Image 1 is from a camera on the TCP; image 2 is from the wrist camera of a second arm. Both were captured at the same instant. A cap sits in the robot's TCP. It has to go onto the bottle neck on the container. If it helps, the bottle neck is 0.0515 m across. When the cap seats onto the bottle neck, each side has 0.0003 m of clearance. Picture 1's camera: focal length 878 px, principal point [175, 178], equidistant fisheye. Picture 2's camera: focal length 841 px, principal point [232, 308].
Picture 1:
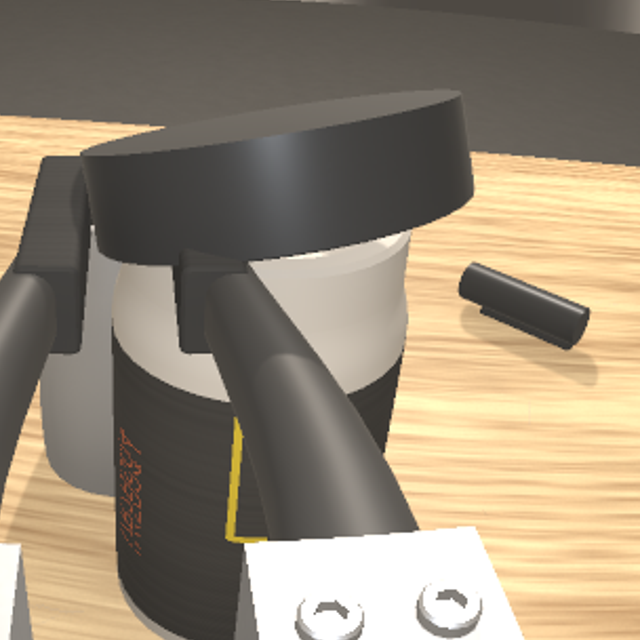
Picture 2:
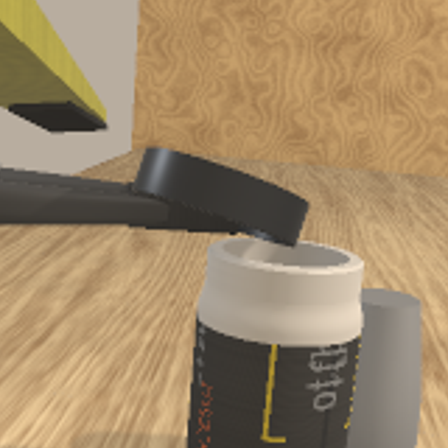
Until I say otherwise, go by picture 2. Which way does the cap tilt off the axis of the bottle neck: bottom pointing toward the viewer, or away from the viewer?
toward
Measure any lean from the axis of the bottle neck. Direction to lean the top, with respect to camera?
Toward the camera.
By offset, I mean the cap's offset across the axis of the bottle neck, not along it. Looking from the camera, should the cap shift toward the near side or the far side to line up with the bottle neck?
Far side
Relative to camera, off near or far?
Near
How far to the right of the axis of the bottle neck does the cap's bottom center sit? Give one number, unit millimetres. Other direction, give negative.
-24.5
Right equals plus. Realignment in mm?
24.5 mm
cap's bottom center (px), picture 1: [285, 215]
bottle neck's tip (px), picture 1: [268, 204]
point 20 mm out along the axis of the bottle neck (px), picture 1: [275, 95]
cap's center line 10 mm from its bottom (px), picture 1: [275, 148]
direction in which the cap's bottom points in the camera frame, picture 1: [0.17, 0.98, 0.12]
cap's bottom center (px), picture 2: [213, 219]
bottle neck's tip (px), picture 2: [286, 252]
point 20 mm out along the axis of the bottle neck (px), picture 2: [292, 191]
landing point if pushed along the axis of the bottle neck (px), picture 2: [211, 247]
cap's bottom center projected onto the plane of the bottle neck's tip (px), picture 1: [280, 269]
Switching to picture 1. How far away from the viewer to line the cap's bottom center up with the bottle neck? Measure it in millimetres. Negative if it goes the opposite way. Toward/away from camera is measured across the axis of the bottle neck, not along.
24.4
